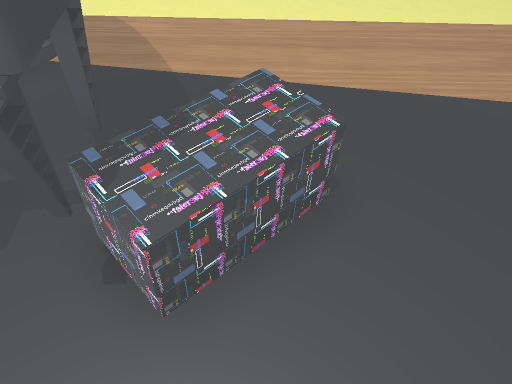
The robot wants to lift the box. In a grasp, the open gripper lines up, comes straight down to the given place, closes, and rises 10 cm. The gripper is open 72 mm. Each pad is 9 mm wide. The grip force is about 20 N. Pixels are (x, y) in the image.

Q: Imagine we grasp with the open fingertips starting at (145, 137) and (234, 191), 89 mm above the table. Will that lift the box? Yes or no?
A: No
